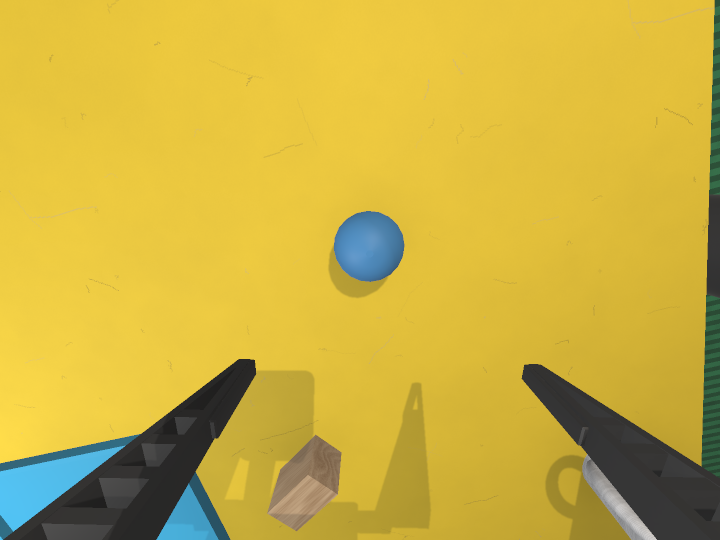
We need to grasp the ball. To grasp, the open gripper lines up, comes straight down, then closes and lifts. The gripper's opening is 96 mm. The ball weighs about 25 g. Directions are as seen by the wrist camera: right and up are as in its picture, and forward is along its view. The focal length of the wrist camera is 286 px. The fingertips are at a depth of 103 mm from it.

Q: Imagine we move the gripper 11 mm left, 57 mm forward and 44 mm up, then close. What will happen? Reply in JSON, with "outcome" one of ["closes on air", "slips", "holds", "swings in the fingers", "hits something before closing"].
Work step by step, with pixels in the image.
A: Open fingertips: [273, 253] and [444, 255]
Their height above the table: 39 mm
Way in: clear.
The fingers overlap it by 4 mm from their tips.
They meet a corner or a slope.
That's too steep for friction to hold.
Answer: {"outcome": "slips"}
